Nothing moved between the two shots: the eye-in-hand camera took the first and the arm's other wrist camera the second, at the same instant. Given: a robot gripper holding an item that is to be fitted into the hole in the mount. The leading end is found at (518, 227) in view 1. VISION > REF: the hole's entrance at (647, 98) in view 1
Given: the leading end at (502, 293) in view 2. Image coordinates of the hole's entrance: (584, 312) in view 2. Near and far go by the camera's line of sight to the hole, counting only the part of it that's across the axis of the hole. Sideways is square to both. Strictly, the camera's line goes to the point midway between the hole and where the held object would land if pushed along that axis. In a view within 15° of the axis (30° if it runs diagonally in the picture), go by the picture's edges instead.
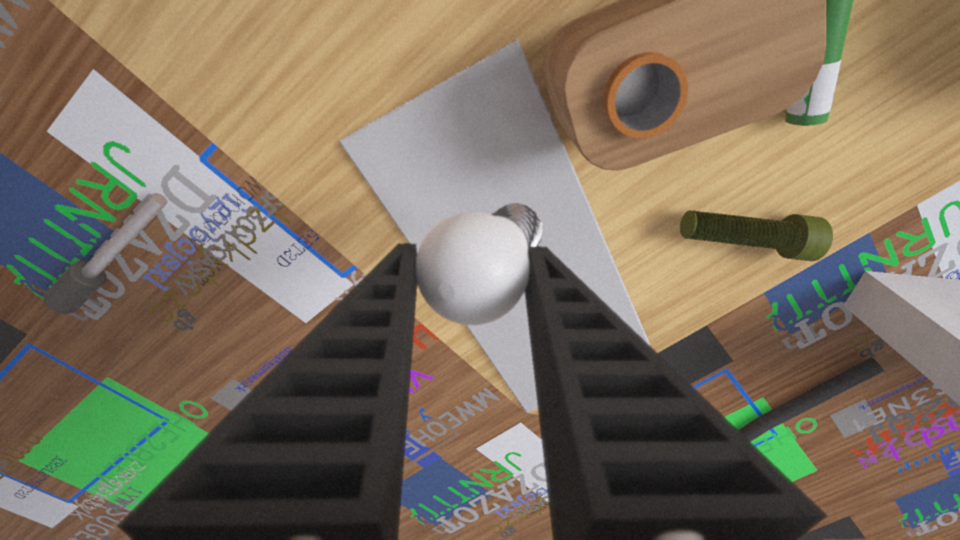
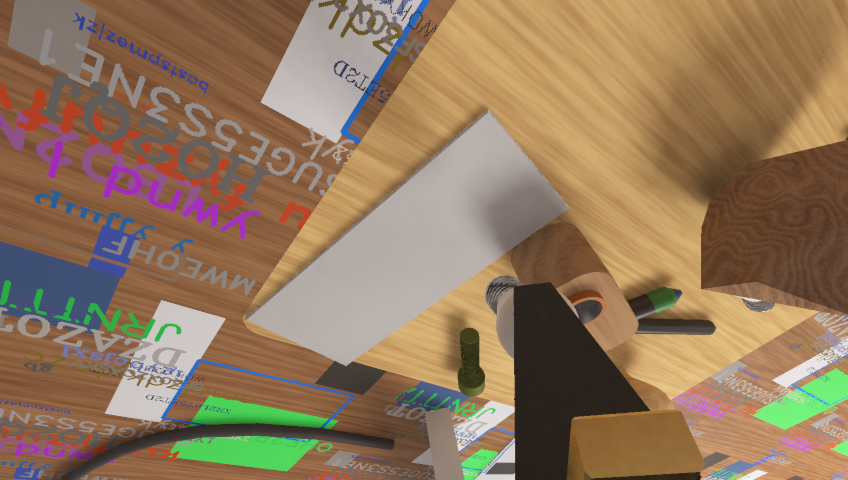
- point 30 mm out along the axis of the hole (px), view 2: (621, 378)
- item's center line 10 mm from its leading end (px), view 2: (512, 302)
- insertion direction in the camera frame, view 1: [-0.04, -0.53, 0.85]
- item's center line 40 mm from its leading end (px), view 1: (448, 289)
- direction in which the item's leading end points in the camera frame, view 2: [-0.16, -0.21, 0.96]
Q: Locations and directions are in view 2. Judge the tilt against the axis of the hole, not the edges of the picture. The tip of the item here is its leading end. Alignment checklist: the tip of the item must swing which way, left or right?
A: right
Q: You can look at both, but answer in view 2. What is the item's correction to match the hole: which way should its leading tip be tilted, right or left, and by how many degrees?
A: Right, 13.5 degrees
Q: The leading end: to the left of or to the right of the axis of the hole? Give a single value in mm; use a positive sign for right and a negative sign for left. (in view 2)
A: -24
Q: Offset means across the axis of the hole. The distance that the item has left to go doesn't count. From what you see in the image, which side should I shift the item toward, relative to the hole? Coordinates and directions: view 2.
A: The right
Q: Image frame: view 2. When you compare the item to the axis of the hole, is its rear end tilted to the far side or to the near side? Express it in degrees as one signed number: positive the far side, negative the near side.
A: -23.8
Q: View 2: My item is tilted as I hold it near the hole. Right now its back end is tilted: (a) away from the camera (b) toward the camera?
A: b
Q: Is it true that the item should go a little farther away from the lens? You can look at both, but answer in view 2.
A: Yes
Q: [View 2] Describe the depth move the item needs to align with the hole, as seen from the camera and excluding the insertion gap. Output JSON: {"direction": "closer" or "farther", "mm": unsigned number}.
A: {"direction": "farther", "mm": 36}
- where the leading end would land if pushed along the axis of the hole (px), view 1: (516, 222)
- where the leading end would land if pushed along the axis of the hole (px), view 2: (500, 286)
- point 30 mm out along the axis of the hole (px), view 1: (704, 135)
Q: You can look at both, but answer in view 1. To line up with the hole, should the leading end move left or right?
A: right
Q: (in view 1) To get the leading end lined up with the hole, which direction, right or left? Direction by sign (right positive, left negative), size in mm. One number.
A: +29
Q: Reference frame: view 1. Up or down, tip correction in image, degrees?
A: Up 7.8°
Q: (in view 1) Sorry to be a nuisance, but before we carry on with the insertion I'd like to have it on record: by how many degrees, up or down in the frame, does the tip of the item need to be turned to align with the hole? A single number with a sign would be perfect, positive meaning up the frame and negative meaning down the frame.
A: +7.8°
